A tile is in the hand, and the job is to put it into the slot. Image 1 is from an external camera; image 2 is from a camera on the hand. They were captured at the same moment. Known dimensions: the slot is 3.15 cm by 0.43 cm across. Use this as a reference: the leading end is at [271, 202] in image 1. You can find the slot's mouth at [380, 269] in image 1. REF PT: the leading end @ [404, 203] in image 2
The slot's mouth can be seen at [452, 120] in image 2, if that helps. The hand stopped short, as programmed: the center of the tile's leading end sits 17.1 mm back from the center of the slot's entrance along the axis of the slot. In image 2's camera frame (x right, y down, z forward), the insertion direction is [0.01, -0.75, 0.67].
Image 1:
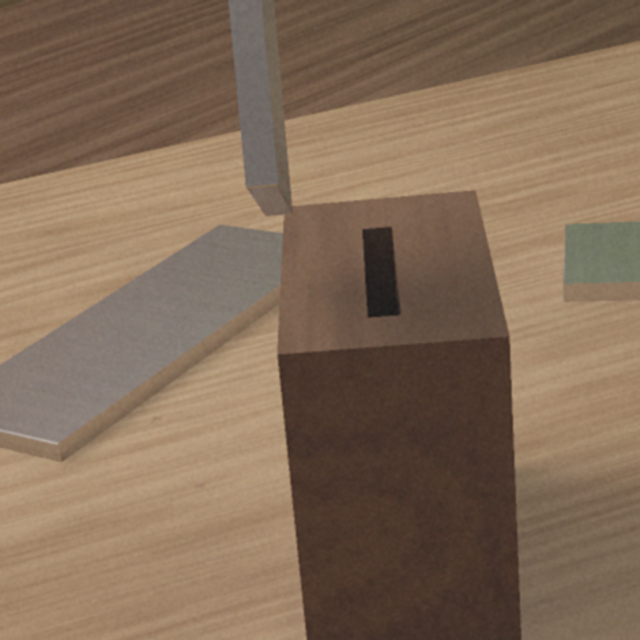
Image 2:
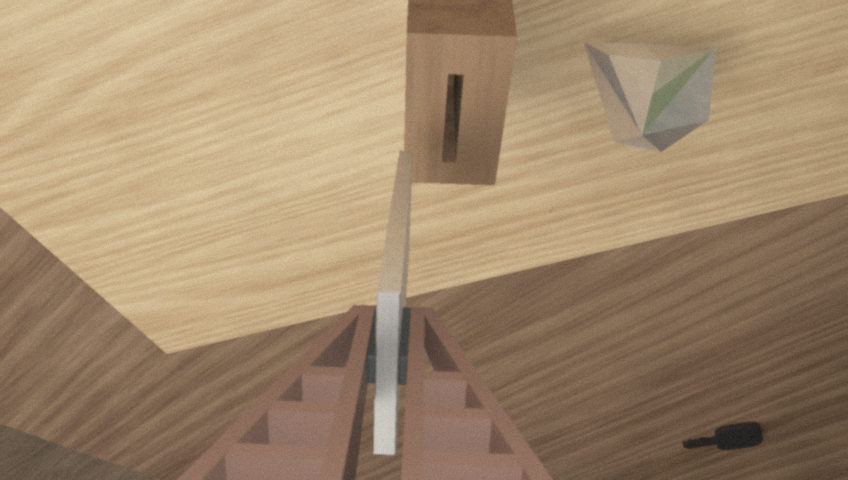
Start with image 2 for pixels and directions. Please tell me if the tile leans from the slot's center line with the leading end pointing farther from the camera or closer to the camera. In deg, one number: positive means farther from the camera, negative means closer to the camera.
27
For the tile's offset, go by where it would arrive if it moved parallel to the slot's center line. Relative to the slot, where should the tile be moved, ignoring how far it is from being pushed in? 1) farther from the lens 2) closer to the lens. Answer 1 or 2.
2
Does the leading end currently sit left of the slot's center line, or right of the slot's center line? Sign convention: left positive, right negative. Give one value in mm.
13.5
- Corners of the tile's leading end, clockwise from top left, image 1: [245, 188], [278, 185], [293, 213], [264, 216]
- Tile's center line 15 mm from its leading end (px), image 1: [260, 82]
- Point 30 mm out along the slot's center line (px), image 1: [364, 54]
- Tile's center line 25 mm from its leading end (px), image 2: [401, 232]
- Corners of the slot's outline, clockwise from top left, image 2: [447, 73], [464, 74], [455, 162], [441, 162]
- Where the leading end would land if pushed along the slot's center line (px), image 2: [405, 163]
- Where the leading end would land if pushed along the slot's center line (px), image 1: [283, 327]
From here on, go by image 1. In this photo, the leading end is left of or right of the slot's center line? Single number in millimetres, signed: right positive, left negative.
-13.3
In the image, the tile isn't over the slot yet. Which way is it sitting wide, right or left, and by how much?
Left, 13.3 mm
